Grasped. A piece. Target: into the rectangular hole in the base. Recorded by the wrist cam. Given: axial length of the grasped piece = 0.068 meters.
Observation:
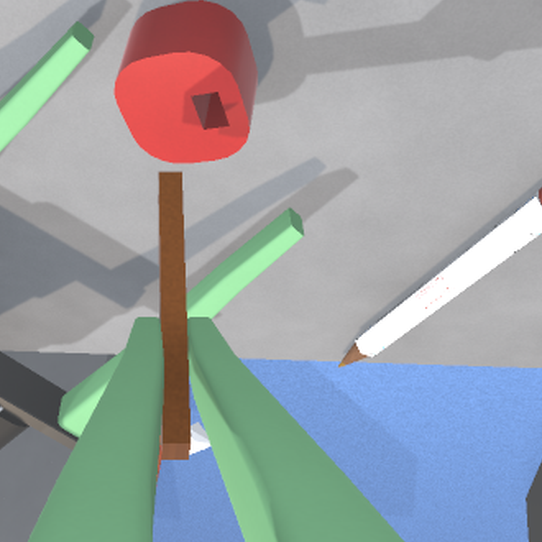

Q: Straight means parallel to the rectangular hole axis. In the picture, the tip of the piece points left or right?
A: left
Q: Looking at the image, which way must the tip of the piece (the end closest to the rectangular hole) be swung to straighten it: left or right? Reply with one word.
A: right
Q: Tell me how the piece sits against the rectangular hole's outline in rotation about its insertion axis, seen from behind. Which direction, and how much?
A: Clockwise, 21 degrees
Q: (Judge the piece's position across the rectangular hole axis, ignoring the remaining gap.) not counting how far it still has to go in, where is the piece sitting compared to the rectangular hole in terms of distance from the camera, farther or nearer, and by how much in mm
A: farther, 8.3 mm
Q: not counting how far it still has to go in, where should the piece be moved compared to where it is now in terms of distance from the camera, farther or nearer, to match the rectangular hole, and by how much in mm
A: nearer, 8.3 mm
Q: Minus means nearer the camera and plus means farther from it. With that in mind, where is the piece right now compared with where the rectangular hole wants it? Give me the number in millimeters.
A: +8.3 mm
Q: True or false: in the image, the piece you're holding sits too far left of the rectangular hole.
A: True
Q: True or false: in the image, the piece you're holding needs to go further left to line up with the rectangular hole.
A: False
